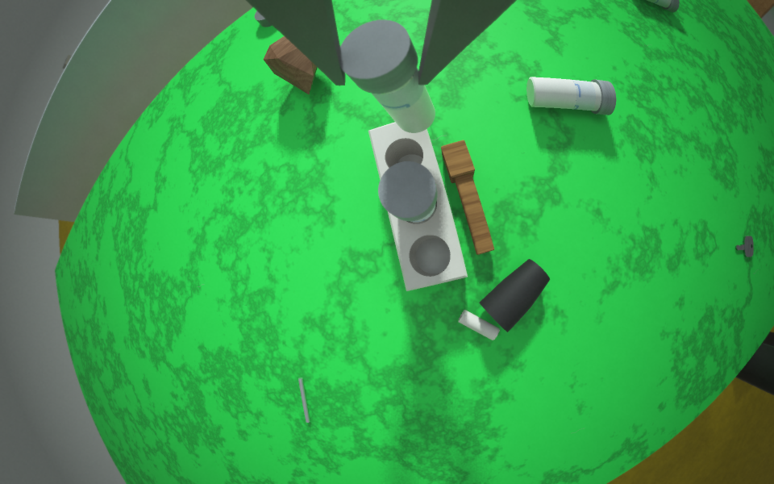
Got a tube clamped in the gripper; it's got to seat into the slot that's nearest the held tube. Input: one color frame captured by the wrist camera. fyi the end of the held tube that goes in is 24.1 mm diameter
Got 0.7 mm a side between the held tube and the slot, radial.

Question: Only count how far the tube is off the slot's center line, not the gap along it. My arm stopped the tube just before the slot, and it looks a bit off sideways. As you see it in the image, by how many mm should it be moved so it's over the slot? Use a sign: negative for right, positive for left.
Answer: +15.9 mm
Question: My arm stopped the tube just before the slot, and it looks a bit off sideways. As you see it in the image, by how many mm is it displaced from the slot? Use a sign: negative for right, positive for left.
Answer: -15.9 mm
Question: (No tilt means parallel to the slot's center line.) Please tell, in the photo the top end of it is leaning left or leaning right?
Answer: left
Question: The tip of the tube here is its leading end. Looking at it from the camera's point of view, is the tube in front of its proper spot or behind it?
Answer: behind
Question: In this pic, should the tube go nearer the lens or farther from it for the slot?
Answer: Nearer
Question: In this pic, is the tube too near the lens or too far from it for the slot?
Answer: Too far
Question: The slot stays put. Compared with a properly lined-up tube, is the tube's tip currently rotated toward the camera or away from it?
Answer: The tip is rotated 3° away from the camera.
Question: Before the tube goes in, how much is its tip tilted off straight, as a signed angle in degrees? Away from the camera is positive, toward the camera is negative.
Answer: +3°
